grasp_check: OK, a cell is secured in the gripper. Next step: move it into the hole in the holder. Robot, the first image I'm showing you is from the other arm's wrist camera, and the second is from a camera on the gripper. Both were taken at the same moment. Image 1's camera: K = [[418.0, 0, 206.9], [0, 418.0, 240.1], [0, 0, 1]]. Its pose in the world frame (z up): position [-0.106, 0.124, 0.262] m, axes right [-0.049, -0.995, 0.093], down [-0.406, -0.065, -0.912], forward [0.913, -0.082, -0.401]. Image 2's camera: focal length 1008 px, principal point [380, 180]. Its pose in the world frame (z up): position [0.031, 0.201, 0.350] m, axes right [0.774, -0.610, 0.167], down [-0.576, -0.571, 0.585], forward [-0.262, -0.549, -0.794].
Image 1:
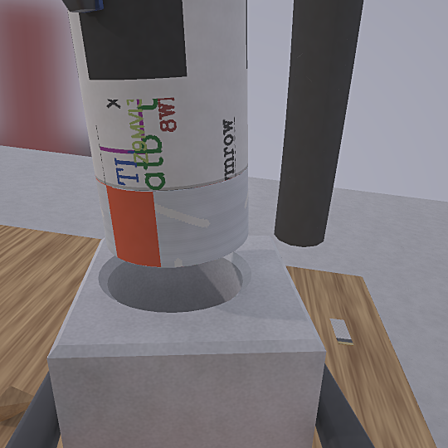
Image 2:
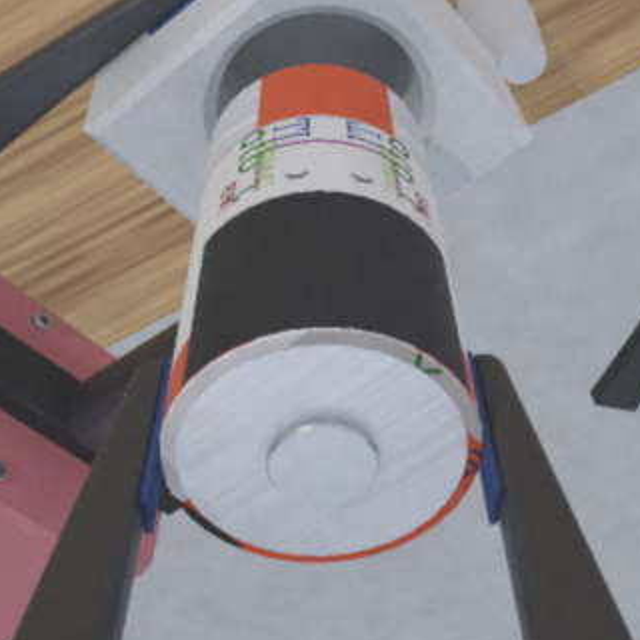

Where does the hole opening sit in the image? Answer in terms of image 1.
[175, 270]
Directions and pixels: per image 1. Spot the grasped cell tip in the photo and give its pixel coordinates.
[178, 234]
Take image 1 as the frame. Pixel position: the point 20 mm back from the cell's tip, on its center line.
[170, 149]
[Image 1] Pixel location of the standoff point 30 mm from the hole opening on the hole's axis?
[172, 150]
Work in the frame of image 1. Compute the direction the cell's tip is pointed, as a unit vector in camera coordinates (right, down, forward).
[0.05, 0.90, 0.43]
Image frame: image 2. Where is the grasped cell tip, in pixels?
[317, 161]
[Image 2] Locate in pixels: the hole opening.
[321, 114]
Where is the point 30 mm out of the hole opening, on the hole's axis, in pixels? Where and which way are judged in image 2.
[336, 219]
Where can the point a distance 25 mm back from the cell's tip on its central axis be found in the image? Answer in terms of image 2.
[319, 255]
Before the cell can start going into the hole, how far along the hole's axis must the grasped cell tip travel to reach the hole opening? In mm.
10.8 mm
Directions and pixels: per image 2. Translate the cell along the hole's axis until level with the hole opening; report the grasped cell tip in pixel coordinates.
[313, 127]
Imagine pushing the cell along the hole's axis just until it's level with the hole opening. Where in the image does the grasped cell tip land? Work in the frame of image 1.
[179, 275]
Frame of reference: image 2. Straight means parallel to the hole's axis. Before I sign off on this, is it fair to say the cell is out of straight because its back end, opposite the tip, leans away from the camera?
No
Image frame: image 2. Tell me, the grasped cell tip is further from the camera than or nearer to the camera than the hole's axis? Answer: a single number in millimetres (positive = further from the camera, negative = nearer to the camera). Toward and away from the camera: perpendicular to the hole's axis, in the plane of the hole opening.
2.1
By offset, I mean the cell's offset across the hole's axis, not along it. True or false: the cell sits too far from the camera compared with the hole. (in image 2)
True
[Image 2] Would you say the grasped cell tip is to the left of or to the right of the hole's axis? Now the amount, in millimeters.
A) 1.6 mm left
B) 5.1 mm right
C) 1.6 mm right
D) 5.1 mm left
A
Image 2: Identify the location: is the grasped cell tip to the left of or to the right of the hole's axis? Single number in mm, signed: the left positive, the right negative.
1.6
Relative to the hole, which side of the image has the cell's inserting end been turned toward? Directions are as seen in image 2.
Right
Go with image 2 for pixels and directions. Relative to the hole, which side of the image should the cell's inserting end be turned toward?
Left
